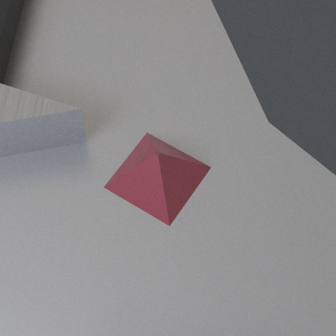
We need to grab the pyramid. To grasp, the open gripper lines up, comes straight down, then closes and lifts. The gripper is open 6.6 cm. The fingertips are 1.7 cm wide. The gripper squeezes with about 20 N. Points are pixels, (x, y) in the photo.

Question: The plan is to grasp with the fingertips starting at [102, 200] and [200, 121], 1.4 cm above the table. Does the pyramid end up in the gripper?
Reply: No
